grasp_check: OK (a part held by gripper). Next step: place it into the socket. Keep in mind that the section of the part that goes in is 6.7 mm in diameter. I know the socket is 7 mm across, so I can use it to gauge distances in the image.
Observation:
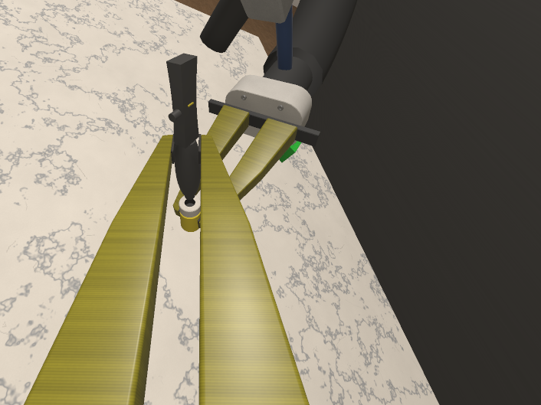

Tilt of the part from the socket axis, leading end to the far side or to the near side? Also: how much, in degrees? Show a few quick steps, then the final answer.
Leading end at [189, 196]
50 mm back along its center line: [186, 131]
If it were straight, that would be at [186, 133]
The difference has a component of 2.0 px to the far side
At about 1.13 px/mm, that's 2.0 / 1.13 = 1.8 mm
Its tail end leans asin(1.8 / 50) = 2° that way, so its leading end points to the near side
=> Near side, 2°

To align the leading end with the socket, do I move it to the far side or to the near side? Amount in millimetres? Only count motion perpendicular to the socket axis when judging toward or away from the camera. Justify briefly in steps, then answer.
Leading end at [189, 196], socket at [189, 202]
Gap along the axis ≈ 3.9 mm
Pushed straight in, it lands at [189, 200]
Its miss has a component of 2.5 px to the far side
Scale that way ≈ 1.23 px/mm
Offset = 2.5 / 1.23 = 2.0 mm
=> Near side, 2.0 mm
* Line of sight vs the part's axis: 42°
